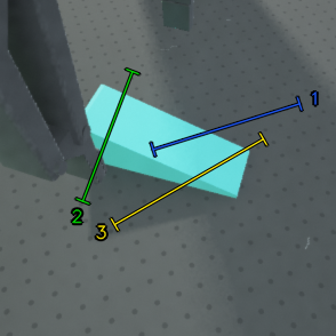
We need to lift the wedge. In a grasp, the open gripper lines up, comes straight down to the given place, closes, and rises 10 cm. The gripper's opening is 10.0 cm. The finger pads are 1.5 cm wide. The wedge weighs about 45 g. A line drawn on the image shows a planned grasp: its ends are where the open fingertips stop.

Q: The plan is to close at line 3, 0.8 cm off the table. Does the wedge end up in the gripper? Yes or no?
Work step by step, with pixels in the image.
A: Open fingertips: (114, 224) and (263, 139)
Way in: clear.
The fingers overlap it by 0.5 cm from their tips.
They meet a corner or a slope.
That's too steep for friction to hold.
Answer: No
